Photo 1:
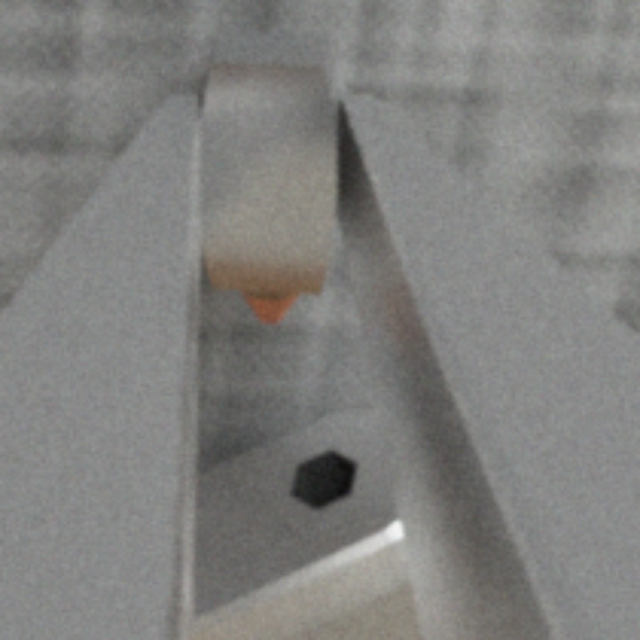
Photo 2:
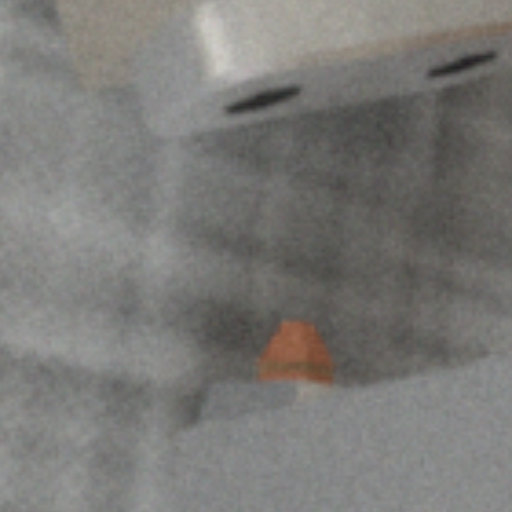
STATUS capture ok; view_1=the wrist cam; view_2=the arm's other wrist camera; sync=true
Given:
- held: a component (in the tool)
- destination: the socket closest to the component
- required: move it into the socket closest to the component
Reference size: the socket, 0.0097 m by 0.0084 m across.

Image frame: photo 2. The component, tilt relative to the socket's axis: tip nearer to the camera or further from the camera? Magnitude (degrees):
7.9° further
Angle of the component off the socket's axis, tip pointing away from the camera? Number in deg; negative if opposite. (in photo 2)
7.9
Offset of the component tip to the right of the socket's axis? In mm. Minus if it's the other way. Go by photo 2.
-3.2
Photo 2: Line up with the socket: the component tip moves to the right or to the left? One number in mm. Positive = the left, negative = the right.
-3.2
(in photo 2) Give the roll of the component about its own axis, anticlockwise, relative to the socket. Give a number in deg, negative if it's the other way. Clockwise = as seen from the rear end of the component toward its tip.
-18.1
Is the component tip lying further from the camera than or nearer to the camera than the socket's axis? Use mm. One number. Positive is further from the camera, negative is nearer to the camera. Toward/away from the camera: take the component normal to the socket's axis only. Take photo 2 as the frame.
2.4
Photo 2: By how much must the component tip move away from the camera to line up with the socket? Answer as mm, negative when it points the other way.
-2.4
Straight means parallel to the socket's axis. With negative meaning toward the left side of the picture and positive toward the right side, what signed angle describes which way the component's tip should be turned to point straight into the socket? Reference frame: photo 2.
-19.3°
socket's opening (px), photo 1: (323, 479)
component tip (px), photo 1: (269, 317)
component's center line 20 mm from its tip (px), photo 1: (271, 172)
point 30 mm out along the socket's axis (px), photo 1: (251, 301)
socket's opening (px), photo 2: (263, 100)
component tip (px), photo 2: (298, 324)
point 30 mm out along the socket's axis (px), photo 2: (341, 368)
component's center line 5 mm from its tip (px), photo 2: (295, 369)
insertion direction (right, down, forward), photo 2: [-0.28, -0.96, -0.05]
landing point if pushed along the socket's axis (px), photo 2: (236, 112)
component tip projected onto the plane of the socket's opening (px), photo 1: (325, 455)
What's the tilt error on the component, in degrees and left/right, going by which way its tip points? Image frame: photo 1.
20.4° left
